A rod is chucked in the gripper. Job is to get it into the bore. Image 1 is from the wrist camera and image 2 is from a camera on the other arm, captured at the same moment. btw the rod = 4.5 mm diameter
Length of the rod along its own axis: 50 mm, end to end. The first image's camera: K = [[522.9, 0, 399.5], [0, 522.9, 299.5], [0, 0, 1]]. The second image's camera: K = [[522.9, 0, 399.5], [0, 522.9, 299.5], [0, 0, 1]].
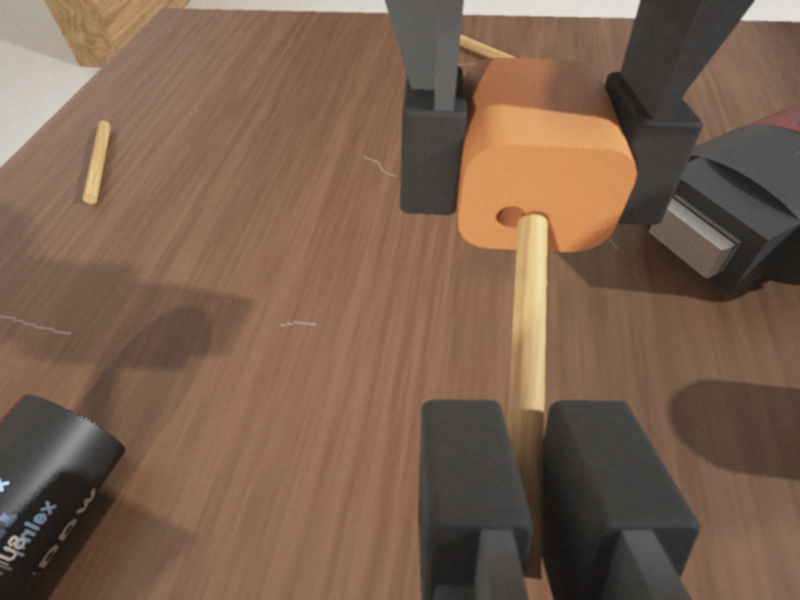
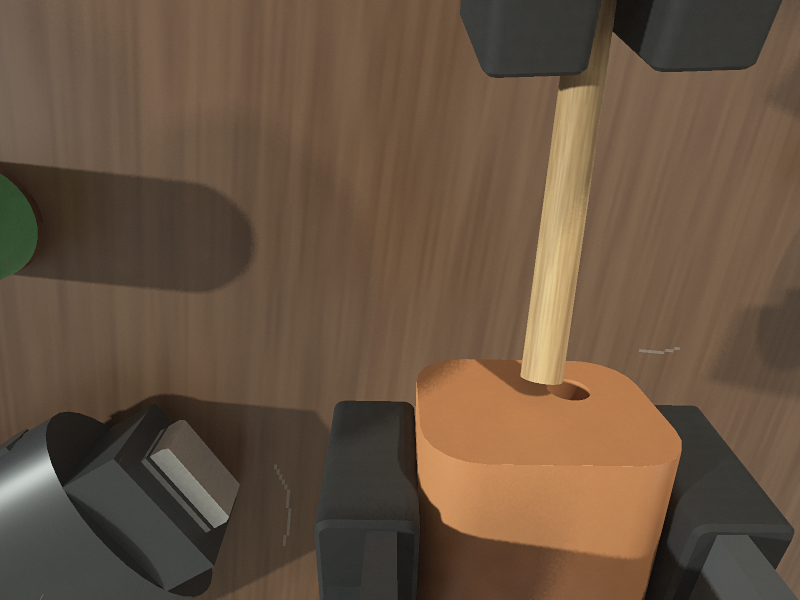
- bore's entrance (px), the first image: (510, 217)
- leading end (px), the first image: (532, 223)
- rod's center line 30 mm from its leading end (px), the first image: (526, 410)
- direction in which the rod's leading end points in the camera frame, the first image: [0.14, -0.89, 0.44]
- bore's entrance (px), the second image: (568, 389)
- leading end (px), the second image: (541, 378)
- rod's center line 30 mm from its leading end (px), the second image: (579, 96)
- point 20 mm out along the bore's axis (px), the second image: (595, 210)
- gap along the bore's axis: 1.4 mm
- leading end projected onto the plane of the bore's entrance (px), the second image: (539, 390)
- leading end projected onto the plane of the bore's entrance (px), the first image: (531, 217)

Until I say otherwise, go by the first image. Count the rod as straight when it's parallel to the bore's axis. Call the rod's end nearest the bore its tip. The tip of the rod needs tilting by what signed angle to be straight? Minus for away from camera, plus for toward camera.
-12°

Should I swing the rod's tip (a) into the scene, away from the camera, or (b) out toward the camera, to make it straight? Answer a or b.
a

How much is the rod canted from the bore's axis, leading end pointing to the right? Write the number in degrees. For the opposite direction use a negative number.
8
